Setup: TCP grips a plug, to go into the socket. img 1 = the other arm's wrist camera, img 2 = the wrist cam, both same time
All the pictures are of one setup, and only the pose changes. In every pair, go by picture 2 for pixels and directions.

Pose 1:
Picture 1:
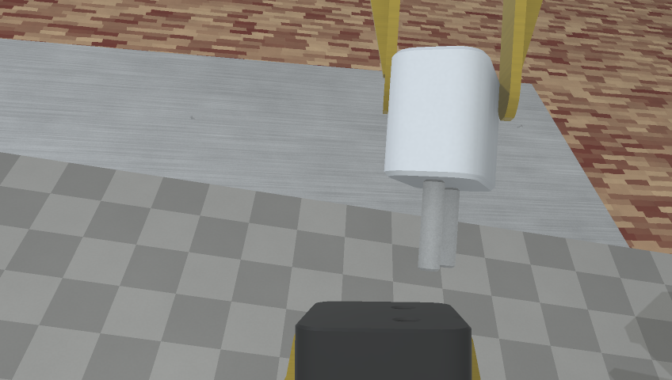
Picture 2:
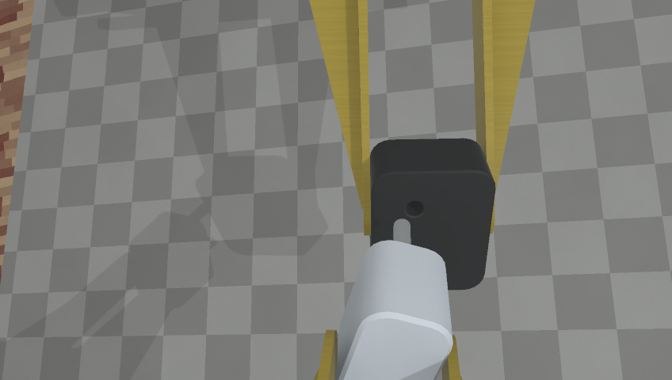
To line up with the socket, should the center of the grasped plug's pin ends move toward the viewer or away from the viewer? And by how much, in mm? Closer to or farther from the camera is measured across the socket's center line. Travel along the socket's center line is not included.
away, 3.2 mm
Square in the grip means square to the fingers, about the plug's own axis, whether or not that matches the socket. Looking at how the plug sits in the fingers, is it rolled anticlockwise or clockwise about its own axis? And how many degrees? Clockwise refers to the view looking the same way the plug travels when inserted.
clockwise, 16 degrees

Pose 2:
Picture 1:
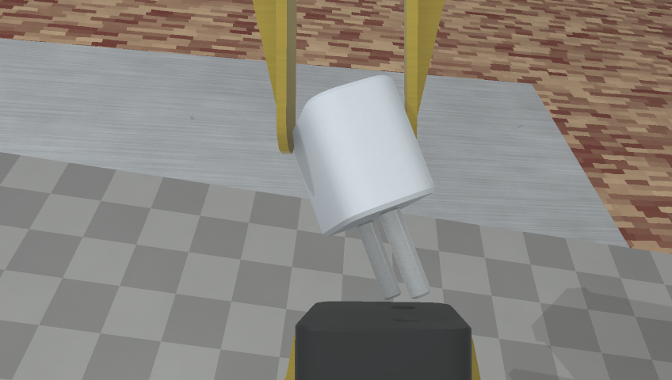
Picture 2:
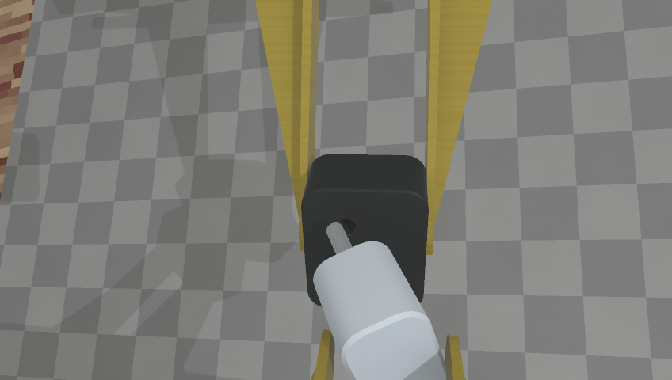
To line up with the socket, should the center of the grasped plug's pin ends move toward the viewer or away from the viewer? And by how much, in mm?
away, 3.7 mm
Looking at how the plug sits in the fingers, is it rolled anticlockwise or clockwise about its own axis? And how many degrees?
anticlockwise, 17 degrees

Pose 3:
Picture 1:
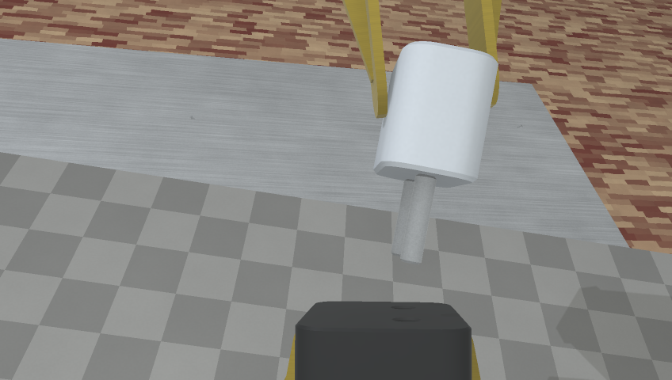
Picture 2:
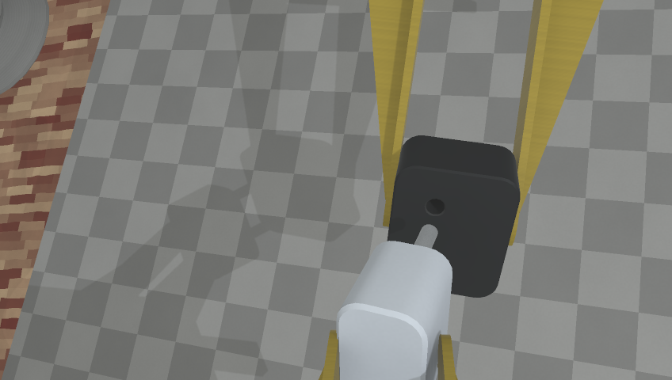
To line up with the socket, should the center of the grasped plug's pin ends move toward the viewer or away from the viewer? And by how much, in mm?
0.0 mm
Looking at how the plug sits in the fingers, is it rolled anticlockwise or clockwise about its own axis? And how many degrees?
0 degrees

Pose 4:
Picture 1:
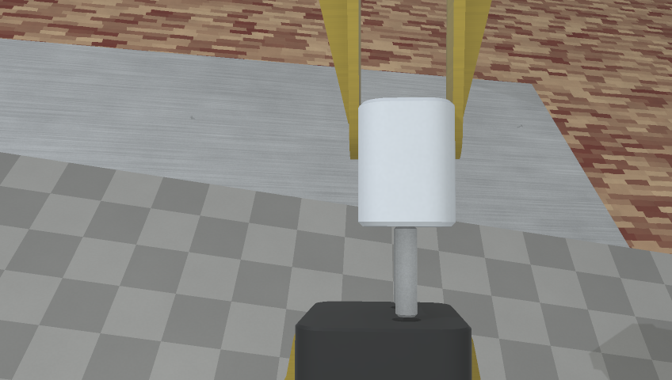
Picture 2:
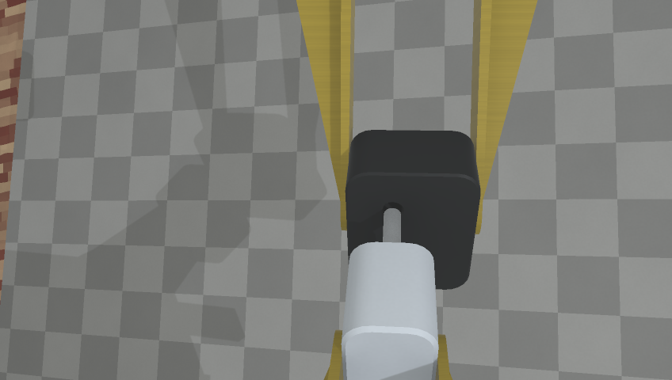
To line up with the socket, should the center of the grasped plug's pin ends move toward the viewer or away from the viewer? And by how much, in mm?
toward, 0.3 mm
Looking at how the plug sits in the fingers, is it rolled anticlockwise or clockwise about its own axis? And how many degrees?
0 degrees

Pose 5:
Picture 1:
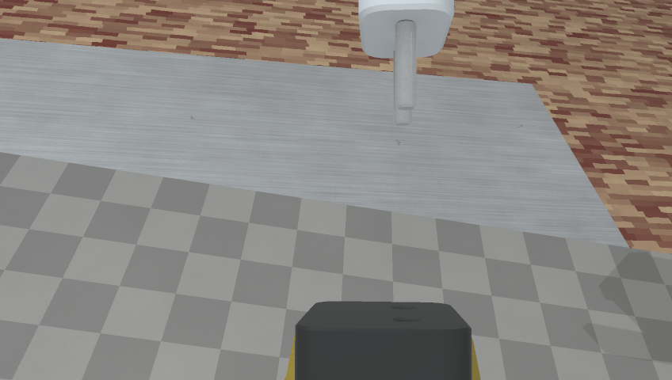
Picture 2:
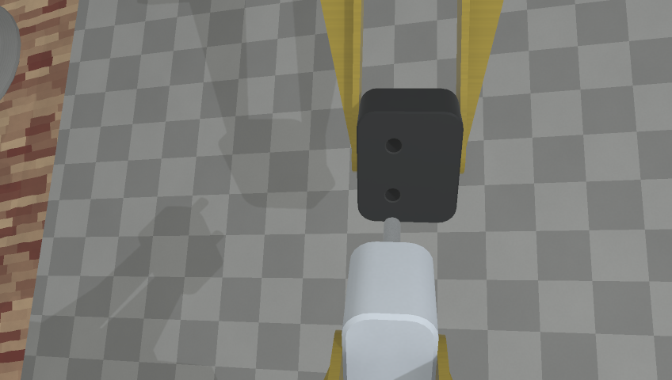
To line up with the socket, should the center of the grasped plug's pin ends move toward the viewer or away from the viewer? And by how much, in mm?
0.0 mm
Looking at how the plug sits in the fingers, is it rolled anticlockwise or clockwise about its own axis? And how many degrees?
0 degrees
